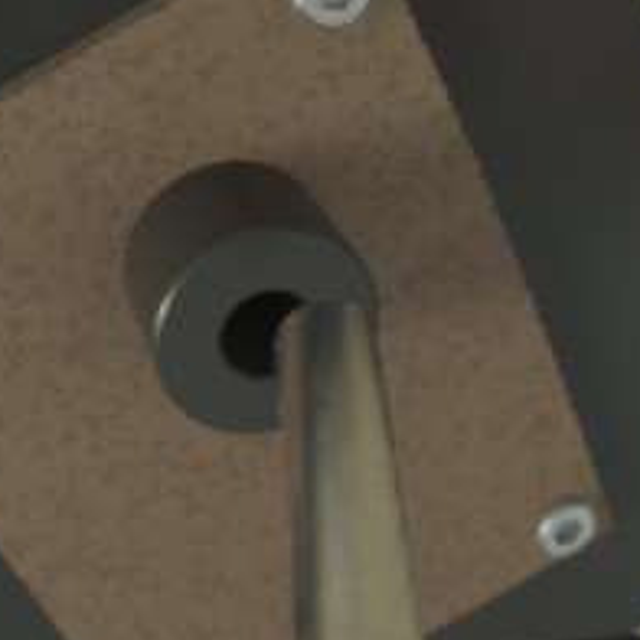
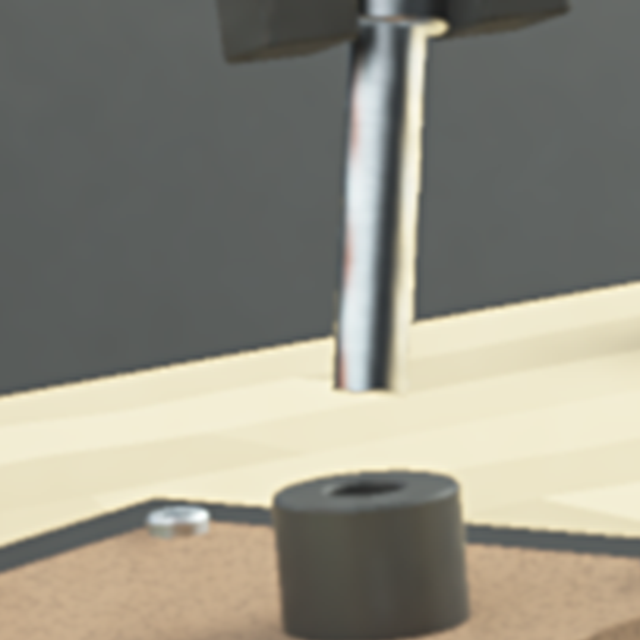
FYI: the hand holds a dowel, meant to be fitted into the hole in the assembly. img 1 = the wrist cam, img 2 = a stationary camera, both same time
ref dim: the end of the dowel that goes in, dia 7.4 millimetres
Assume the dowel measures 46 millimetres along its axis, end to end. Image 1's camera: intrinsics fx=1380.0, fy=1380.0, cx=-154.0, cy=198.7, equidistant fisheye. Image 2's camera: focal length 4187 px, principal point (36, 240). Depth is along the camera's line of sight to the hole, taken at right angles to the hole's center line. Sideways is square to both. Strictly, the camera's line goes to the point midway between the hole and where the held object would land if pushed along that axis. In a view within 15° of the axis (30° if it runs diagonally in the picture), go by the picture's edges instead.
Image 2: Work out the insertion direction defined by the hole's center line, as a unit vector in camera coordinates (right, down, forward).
[0.09, 0.99, 0.13]

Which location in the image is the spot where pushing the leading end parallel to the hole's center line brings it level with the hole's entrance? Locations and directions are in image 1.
(285, 276)

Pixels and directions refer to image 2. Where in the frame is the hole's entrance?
(365, 487)

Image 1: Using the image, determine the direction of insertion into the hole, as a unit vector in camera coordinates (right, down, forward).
[0.00, -0.40, 0.92]

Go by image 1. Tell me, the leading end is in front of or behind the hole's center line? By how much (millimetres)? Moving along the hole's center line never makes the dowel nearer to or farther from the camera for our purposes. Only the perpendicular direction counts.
4.1 mm in front

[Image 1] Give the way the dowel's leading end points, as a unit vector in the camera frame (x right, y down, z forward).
[0.20, -0.54, 0.82]

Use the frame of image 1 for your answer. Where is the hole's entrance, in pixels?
(269, 336)

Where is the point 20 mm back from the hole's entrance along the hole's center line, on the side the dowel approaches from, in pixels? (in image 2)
(348, 290)

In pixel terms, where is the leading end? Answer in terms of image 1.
(325, 342)

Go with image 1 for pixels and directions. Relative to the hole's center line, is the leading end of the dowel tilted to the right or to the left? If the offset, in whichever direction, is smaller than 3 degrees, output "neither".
Right

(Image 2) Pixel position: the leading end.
(369, 392)

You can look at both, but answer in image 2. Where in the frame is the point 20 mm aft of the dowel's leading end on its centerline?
(379, 190)

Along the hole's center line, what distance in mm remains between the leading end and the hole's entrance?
10.5 mm

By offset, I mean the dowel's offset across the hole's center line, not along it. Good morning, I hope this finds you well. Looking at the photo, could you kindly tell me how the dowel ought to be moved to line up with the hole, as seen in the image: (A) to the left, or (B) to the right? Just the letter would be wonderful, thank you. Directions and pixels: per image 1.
A

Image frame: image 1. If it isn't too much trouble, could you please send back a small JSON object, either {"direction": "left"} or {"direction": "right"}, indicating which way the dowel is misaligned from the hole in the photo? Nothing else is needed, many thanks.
{"direction": "right"}

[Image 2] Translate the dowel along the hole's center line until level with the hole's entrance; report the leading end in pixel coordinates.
(378, 497)

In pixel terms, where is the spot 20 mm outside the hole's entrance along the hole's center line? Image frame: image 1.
(346, 480)

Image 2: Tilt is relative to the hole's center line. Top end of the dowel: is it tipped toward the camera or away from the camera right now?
away

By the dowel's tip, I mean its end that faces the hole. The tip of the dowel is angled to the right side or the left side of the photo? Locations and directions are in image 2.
It is angled to the left side.

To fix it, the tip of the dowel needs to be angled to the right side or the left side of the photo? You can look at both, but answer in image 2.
It needs to be angled to the right side.
